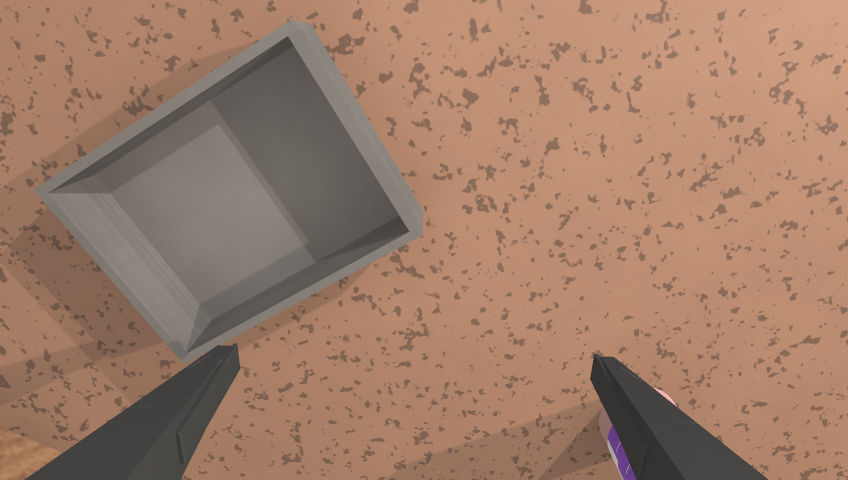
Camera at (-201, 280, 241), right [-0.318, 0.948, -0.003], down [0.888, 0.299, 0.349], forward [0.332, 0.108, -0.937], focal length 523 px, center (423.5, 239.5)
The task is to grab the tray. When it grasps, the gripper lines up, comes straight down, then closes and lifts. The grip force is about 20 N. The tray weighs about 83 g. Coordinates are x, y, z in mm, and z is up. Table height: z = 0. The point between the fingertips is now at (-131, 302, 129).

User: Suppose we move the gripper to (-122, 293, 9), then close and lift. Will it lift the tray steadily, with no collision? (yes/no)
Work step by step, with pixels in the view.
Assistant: Open fingertips: (302, 222) and (489, 228)
Their height above the table: 9 mm
Way in: clear.
The fingers overlap it by 27 mm from their tips.
Width at the pads: 24 mm
Once gripped, the pads press on it head-on.
Weight: about 83 g
Center of mass: (248, 197), 68 mm horizontally from the middle of where it's gripped
The pads can hold that.
Answer: yes
